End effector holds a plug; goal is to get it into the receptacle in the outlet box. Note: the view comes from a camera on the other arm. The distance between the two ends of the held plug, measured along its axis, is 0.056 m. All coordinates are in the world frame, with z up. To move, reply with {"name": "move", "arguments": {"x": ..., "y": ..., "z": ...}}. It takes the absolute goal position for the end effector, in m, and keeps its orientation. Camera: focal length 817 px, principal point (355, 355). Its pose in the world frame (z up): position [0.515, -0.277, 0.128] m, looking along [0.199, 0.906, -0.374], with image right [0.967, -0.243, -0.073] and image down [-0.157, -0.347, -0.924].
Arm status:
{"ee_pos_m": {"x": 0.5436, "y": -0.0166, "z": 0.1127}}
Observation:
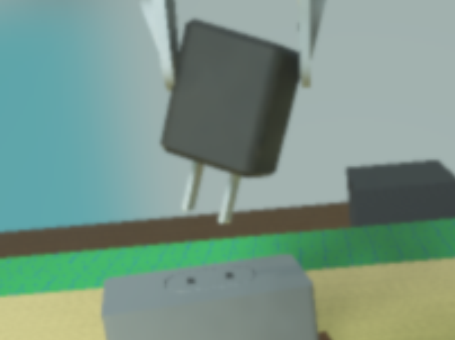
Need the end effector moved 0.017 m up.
{"name": "move", "arguments": {"x": 0.5436, "y": -0.0166, "z": 0.1297}}
